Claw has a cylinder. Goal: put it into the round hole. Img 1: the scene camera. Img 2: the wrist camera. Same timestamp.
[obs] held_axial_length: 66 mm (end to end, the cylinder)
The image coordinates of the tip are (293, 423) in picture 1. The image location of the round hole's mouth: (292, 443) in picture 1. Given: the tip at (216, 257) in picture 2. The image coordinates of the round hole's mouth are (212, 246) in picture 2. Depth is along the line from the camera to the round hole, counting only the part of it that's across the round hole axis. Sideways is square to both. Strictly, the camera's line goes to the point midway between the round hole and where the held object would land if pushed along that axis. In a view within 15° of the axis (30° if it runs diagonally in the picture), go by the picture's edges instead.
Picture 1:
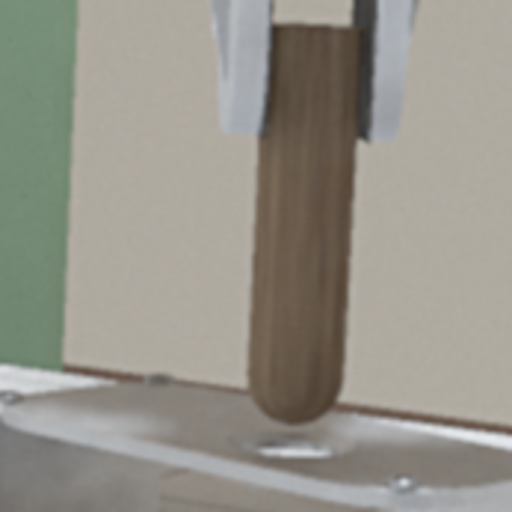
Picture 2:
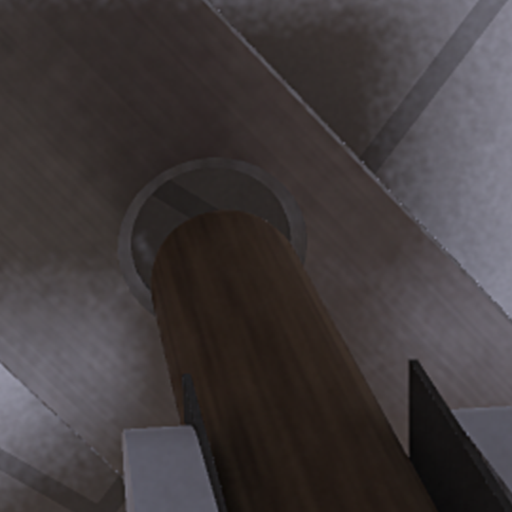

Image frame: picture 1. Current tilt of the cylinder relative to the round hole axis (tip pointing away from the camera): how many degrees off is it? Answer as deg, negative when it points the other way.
0
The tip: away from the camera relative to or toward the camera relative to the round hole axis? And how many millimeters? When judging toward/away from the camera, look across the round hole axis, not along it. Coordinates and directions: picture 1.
0 mm
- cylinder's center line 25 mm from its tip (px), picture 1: (300, 272)
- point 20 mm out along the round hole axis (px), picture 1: (298, 322)
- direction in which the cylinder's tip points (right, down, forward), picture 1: [-0.06, 0.99, 0.10]
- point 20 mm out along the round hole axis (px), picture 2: (239, 318)
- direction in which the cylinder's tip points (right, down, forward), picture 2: [0.06, -0.29, 0.95]
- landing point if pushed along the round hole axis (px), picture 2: (212, 246)
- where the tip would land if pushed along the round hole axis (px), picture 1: (292, 443)
